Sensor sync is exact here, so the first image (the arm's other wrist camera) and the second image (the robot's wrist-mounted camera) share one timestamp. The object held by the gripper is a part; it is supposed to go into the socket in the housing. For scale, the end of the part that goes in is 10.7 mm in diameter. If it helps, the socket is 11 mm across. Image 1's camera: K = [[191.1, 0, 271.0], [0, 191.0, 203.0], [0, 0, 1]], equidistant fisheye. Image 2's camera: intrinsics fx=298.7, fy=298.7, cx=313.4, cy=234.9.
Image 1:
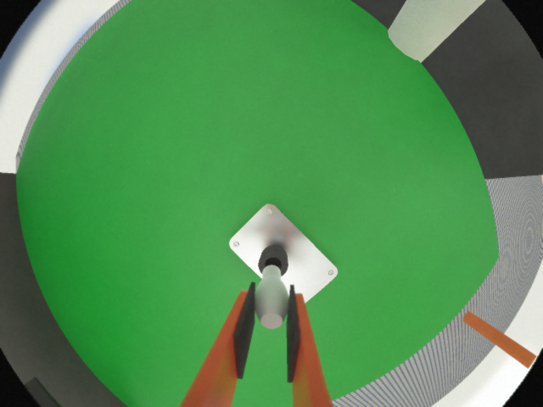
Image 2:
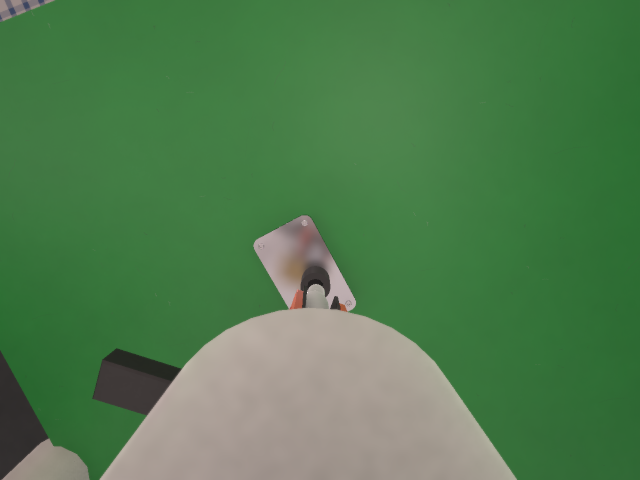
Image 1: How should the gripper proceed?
Swing the part's tail end 3° left and 3° closer to the camera, pivoting on its leading end. Move the part 0.9 mm closer to the camera. Then guide it straight in.
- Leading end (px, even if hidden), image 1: [271, 272]
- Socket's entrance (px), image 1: [273, 265]
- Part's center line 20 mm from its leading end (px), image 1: [271, 289]
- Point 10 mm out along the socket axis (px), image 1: [272, 271]
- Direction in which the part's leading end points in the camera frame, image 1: [0.00, -0.08, 1.00]
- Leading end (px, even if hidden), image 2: [316, 292]
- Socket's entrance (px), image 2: [315, 287]
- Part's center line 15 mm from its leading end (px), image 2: [315, 300]
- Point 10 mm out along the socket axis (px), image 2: [315, 292]
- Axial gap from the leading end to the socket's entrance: 11.0 mm
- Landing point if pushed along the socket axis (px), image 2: [316, 286]
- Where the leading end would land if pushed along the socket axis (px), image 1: [272, 266]
